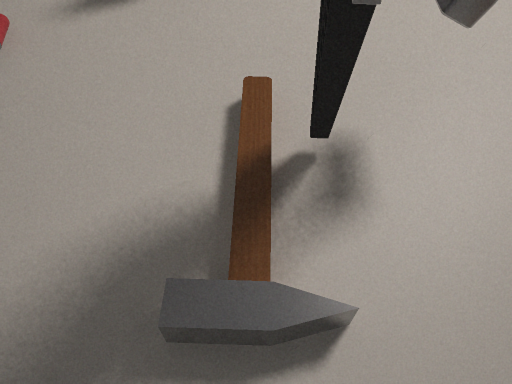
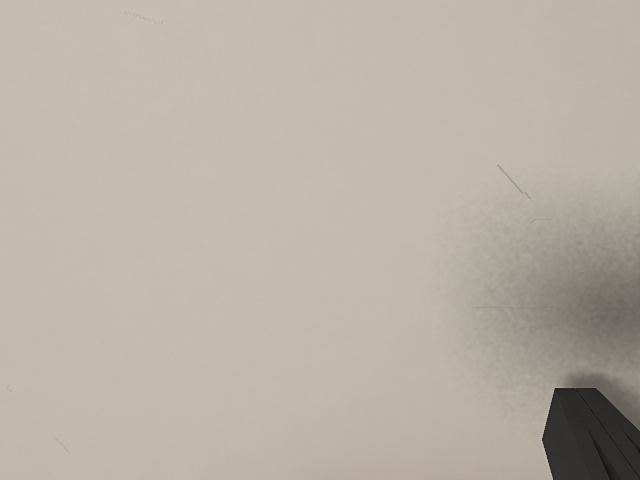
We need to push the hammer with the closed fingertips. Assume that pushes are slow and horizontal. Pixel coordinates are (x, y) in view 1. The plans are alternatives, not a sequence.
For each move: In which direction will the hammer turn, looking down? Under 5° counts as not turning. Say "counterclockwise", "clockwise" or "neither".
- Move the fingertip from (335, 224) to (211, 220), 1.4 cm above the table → counterclockwise
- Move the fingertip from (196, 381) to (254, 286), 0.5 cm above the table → neither
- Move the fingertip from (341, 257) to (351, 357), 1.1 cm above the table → clockwise
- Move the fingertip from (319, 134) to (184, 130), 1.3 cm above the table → counterclockwise
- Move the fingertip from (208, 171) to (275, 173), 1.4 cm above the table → clockwise
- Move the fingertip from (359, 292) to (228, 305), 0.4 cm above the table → neither
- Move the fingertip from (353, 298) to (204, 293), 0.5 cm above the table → counterclockwise
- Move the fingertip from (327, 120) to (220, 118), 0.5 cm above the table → counterclockwise
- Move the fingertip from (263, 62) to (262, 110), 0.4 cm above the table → neither
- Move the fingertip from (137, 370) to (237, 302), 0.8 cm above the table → clockwise
